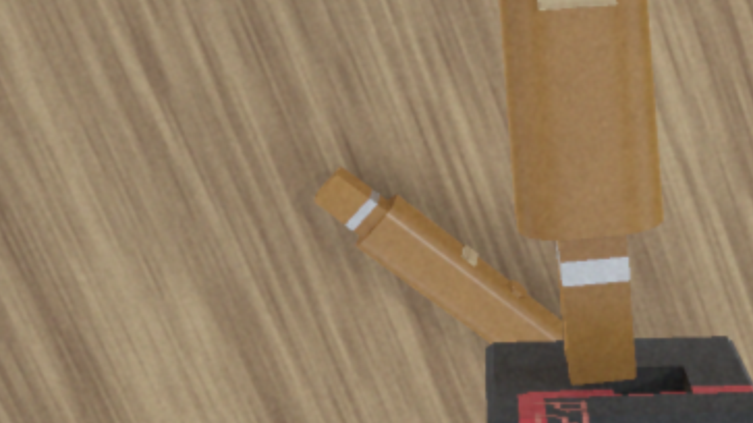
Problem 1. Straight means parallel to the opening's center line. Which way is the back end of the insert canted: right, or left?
It's canted left.

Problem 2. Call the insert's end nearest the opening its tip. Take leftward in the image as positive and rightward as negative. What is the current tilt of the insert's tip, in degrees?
-4°

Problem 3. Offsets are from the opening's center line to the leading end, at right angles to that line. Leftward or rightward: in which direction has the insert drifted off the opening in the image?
Leftward

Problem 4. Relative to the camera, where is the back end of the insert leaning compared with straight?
Toward the camera

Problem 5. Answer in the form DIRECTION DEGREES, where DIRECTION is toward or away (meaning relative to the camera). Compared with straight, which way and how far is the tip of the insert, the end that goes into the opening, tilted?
away 7

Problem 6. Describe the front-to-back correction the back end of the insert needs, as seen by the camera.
Leaning away from the camera
